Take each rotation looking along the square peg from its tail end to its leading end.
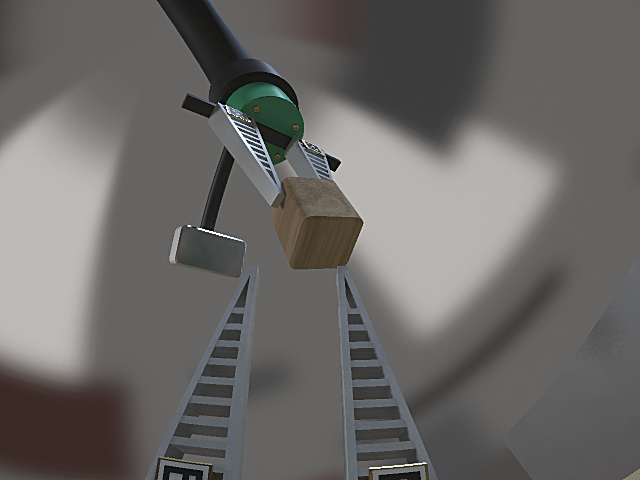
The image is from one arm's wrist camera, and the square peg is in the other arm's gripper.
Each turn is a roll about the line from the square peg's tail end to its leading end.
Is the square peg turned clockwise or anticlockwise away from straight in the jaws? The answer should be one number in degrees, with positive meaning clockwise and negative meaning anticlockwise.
18
